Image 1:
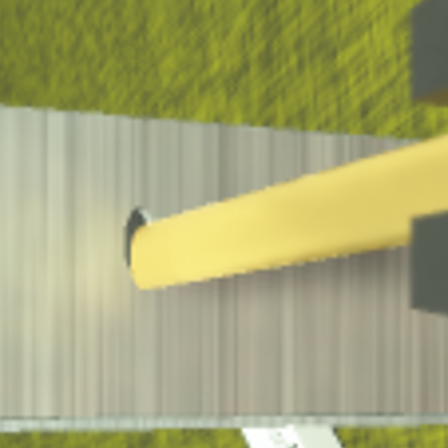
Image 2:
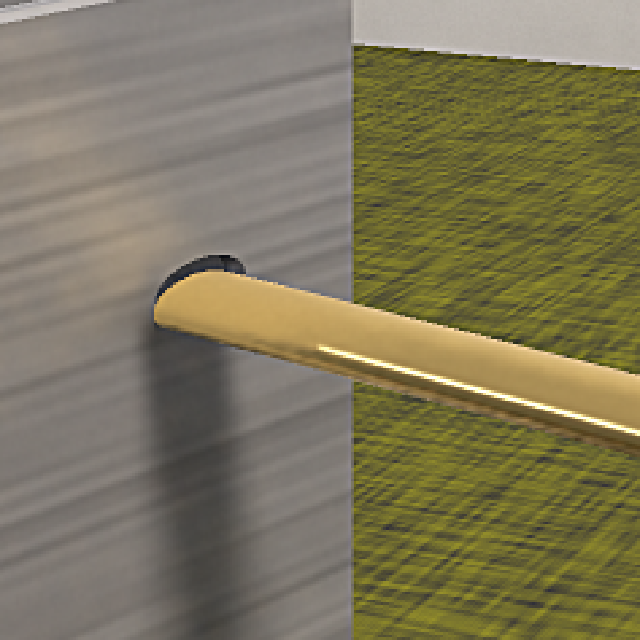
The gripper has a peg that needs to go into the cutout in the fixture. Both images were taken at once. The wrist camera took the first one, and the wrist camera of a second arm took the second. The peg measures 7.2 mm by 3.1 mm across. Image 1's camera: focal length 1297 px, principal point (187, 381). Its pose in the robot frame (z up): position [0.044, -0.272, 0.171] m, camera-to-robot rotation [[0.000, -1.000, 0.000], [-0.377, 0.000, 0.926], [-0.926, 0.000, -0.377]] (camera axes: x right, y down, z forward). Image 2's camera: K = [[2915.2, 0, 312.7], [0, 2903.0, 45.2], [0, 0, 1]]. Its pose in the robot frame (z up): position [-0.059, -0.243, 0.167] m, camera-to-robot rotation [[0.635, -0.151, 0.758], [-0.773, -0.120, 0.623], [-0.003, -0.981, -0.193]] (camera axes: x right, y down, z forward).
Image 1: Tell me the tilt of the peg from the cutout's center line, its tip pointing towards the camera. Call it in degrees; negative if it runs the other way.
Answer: 1
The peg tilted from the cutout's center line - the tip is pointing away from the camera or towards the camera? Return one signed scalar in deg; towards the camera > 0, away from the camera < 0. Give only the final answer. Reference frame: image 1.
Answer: 1
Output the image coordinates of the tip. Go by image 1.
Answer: (143, 257)
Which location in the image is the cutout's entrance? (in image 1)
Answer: (139, 243)
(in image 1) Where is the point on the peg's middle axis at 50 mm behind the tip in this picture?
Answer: (390, 199)
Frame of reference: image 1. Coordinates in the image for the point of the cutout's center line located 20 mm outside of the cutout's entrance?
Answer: (211, 222)
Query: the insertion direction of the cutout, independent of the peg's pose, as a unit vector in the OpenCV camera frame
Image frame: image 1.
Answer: [-0.38, 0.00, 0.93]
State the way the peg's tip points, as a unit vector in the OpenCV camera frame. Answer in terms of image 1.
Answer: [-0.40, 0.00, 0.92]
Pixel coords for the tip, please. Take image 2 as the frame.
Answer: (196, 300)
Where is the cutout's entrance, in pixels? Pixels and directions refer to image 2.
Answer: (201, 289)
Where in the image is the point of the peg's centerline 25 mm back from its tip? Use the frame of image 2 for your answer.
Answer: (567, 397)
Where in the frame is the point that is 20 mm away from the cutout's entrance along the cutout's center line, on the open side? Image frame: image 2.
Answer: (487, 355)
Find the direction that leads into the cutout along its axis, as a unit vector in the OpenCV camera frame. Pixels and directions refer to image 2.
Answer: [-0.77, -0.12, 0.62]
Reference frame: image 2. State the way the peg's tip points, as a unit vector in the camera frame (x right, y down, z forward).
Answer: [-0.77, -0.14, 0.62]
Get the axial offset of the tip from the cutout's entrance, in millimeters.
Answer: 1.2 mm
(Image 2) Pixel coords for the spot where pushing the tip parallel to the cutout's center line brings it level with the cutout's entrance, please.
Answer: (180, 296)
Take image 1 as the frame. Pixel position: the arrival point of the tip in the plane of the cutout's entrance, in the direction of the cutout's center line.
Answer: (140, 258)
